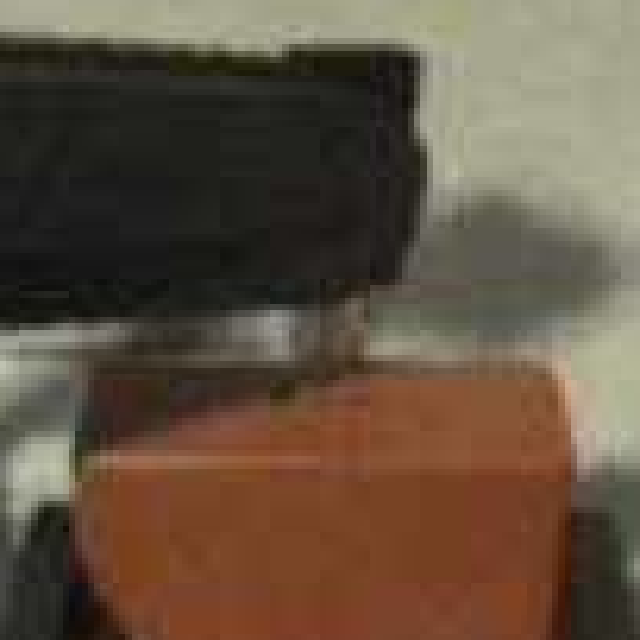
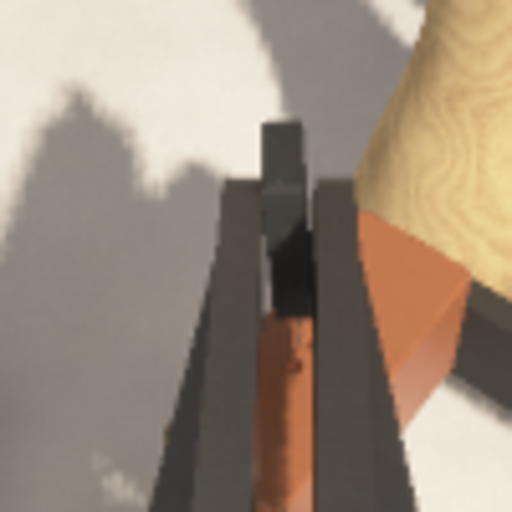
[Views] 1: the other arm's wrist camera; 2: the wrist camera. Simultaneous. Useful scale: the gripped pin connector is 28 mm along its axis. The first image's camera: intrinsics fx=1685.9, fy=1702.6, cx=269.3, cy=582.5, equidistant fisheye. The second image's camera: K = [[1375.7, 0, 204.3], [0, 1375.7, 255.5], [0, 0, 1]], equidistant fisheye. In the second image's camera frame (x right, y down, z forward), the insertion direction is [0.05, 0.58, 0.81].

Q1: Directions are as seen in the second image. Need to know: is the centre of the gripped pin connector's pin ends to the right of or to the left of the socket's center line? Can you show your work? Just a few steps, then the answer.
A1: Tip at (297, 323), socket at (313, 342)
Gap along the axis ≈ 2.2 mm
Pushed straight in, it lands at (296, 333)
Its miss has a component of 16.3 px to the left
Scale that way ≈ 8.1 px/mm
Offset = 16.3 / 8.1 = 2.0 mm
Answer: Left

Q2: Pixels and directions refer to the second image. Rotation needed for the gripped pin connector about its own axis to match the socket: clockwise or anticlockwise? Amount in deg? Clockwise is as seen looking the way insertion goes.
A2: 36° clockwise

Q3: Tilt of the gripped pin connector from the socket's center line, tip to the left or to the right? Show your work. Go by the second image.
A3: Tip at (297, 323)
20 mm back along its center line: (286, 205)
If it were straight, that would be at (298, 225)
The difference has a component of 12.2 px to the left
At about 9.0 px/mm, that's 12.2 / 9.0 = 1.4 mm
Its rear end leans asin(1.4 / 20) = 4° that way, so its tip points to the right
Answer: Right

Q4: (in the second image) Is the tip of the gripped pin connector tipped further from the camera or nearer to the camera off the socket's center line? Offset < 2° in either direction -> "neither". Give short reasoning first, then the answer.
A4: If it were straight, the gripped pin connector would be seen about 33° from end-on
It's seen about 42° from end-on
Its rear end leans 42 - 33 = 9° further from the camera, so its tip points nearer to the camera
Answer: Nearer
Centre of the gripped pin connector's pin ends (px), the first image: (323, 360)
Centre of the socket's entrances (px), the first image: (324, 396)
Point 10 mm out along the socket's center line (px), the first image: (324, 293)
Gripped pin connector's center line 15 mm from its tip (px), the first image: (340, 196)
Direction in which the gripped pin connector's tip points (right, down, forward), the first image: [-0.08, 0.88, 0.47]
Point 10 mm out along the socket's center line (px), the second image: (314, 297)
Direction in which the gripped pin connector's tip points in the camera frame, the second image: [0.11, 0.70, 0.71]
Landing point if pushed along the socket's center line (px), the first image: (323, 383)

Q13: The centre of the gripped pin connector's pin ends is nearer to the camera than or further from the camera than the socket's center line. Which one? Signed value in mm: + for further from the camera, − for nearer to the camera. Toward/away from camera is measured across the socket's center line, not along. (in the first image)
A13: +2.4

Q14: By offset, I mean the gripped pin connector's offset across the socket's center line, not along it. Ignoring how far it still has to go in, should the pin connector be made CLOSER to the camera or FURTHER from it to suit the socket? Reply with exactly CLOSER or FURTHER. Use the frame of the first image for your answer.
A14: CLOSER
